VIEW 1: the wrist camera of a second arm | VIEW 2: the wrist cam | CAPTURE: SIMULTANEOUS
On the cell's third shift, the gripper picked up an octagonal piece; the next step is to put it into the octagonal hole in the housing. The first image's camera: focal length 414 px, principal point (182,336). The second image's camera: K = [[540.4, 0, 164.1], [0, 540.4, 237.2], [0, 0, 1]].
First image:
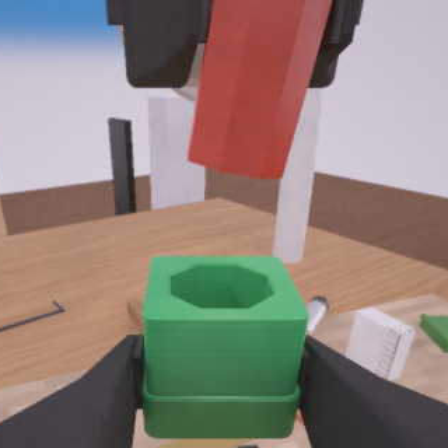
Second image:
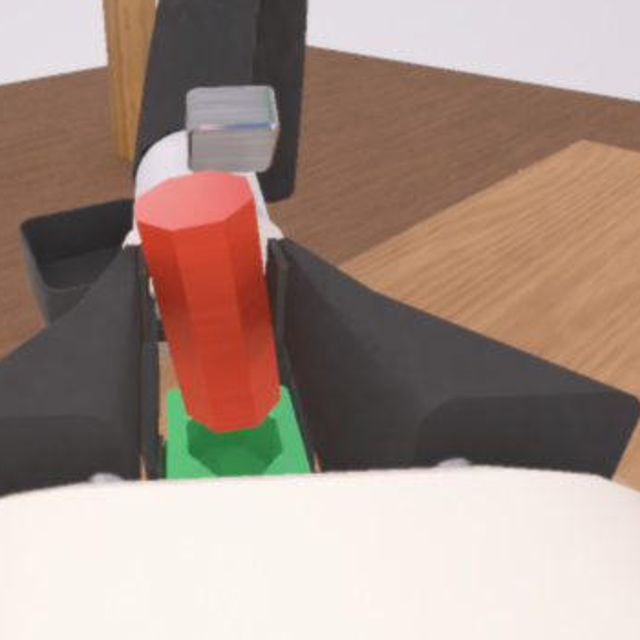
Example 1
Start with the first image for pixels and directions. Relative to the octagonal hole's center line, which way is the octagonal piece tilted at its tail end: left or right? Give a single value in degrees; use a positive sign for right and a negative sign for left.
9
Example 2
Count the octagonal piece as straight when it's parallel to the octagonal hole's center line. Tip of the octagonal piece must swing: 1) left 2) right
2
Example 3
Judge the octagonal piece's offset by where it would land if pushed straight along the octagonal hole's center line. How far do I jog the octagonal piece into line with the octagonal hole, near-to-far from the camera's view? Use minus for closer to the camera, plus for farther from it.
-10.7 mm
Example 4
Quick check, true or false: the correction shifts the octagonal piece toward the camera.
True
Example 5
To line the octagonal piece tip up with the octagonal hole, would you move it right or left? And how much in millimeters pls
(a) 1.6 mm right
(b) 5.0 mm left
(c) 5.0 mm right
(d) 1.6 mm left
d
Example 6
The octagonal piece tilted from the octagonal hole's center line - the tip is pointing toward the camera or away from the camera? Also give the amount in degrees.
Toward, 2°
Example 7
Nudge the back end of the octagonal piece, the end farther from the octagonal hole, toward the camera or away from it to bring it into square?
Toward the camera
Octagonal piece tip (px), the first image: (233,166)
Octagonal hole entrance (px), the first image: (220,283)
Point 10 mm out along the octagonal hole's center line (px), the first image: (222,248)
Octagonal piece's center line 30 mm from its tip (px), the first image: (264,25)
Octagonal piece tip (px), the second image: (230,391)
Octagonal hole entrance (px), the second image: (233,434)
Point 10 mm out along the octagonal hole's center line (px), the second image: (234,411)
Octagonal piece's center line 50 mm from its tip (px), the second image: (198,228)
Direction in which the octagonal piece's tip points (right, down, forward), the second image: [0.20, 0.85, 0.50]
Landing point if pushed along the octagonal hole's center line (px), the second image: (228,464)
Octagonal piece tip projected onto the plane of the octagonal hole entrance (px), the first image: (226,268)
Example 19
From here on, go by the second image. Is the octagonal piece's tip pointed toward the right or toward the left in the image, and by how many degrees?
Toward the right, 9°
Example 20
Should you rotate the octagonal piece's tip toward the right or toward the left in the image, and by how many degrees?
Toward the left, 9°
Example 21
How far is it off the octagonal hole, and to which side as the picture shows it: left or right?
1.2 mm to the left
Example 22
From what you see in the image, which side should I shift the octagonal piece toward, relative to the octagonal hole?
The right
